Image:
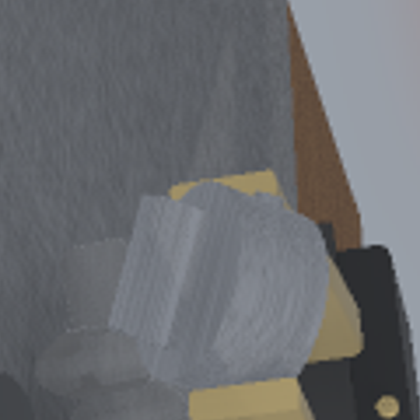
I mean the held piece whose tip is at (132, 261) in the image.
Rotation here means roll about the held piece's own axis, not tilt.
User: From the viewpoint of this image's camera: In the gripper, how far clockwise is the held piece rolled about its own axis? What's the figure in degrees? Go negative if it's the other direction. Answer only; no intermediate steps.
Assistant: +26
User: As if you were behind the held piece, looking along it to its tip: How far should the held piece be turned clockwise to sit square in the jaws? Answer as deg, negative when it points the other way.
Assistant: +26
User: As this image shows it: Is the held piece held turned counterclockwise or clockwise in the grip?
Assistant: Clockwise
